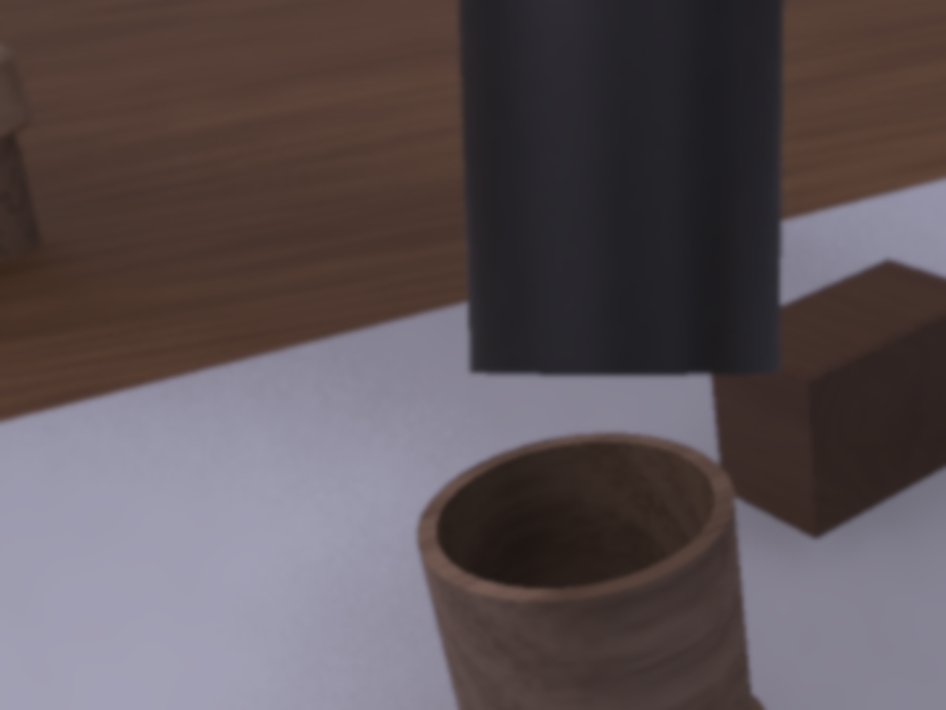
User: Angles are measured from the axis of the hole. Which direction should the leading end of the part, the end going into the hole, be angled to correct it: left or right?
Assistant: right
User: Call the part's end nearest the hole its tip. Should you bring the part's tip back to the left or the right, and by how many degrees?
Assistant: The right, 7.7°
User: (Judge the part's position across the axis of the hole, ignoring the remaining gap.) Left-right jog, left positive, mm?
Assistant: 6 mm
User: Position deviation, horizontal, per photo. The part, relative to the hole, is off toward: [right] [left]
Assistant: Right
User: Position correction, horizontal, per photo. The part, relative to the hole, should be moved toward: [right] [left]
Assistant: Left
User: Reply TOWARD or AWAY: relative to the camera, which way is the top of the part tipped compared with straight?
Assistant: AWAY
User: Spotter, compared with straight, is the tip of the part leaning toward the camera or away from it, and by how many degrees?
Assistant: Toward the camera, 23.7°
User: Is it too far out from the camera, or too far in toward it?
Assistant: Too far in toward the camera, 6 mm.
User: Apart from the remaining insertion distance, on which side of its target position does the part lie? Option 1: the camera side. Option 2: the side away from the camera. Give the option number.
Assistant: 1
